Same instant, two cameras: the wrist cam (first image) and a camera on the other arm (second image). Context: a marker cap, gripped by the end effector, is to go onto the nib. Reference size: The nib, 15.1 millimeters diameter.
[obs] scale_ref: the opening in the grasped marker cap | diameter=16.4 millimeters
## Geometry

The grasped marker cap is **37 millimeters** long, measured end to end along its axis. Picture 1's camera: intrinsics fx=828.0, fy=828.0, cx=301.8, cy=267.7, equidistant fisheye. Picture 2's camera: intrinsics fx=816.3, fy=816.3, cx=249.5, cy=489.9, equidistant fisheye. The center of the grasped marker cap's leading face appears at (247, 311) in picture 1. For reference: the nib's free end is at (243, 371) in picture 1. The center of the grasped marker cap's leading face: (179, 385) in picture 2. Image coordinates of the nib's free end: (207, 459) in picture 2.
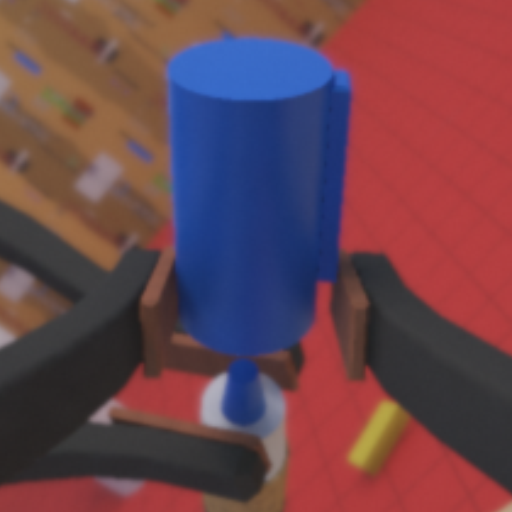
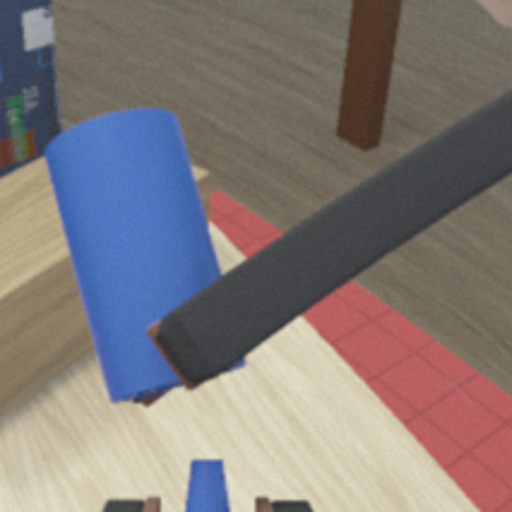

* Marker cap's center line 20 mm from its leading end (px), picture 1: (248, 191)
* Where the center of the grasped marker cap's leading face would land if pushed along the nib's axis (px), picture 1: (247, 349)
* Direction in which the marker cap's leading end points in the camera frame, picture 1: [-0.04, 0.81, 0.59]
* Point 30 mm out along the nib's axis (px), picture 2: (207, 250)
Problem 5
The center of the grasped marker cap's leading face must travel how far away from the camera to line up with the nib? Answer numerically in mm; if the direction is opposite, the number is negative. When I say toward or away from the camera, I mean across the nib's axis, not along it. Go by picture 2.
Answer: 0.6
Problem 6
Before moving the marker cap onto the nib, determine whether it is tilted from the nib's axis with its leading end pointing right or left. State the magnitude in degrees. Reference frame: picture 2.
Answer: 16° right
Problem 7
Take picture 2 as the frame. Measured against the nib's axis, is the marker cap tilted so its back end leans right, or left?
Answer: Left
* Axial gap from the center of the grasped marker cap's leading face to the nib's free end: 10.3 mm
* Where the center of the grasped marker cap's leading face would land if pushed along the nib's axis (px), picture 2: (179, 459)
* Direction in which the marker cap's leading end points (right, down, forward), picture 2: [0.27, 0.96, 0.11]
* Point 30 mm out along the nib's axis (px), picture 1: (243, 245)
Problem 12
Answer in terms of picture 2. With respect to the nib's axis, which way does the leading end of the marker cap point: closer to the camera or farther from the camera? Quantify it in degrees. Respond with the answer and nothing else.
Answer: 5° farther
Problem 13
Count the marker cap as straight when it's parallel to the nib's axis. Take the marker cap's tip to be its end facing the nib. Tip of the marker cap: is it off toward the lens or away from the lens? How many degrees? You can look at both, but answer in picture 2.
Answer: Away from the lens, 5°
